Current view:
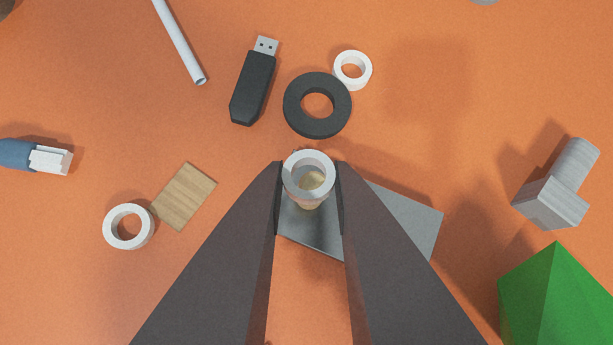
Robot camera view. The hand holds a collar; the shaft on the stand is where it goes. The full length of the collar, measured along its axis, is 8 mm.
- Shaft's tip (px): (314, 185)
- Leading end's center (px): (308, 180)
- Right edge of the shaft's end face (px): (326, 185)
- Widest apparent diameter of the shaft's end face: 25 px
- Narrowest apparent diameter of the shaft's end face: 24 px
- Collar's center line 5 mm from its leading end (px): (308, 176)
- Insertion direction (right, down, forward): [-0.09, 0.25, 0.96]
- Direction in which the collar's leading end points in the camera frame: [0.00, 0.36, 0.93]

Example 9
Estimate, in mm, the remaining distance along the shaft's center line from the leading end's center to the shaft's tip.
Unclear when looking along the axis: probably 0 to 17 mm. A side view would help.
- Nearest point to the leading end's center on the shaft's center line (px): (315, 182)
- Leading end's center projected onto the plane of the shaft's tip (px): (307, 183)
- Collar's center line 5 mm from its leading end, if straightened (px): (309, 177)

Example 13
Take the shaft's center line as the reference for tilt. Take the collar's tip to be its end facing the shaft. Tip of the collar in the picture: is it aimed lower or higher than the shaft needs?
lower

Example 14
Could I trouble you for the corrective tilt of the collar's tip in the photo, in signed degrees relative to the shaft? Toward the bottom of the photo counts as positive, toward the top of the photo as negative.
-7°

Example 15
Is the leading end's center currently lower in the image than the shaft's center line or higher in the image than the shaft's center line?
Higher

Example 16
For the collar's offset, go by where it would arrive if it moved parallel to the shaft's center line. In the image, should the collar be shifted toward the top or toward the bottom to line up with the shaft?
Toward the bottom

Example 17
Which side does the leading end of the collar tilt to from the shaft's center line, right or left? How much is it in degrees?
5° right
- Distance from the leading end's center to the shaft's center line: 3.0 mm
